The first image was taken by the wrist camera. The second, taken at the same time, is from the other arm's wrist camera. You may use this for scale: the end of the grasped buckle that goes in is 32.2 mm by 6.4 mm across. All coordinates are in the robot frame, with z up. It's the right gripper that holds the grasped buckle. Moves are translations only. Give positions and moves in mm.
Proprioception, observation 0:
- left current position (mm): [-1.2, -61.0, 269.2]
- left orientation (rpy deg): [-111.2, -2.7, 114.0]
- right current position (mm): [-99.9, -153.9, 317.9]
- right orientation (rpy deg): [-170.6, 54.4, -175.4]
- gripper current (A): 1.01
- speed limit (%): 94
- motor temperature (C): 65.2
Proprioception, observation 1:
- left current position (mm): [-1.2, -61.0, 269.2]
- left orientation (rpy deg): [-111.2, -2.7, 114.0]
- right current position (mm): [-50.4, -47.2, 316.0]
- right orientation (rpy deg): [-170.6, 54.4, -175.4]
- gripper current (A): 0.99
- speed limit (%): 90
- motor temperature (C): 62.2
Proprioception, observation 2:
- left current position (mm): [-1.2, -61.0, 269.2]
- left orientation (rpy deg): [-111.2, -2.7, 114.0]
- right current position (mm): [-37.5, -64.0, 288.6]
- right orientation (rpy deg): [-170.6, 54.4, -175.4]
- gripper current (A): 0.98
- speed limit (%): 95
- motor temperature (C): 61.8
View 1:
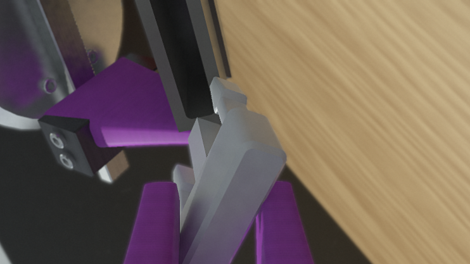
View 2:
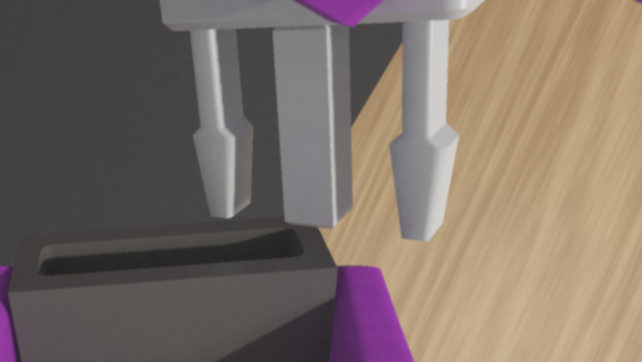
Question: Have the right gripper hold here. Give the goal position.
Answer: [-37.5, -64.0, 288.6]
